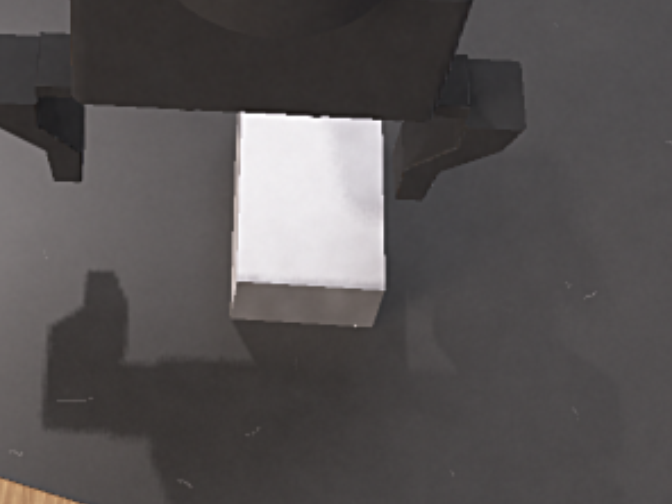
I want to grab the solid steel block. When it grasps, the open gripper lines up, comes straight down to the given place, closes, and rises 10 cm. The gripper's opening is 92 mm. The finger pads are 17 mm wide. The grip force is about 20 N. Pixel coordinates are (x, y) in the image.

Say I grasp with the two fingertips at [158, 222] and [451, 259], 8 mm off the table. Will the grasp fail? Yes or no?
No
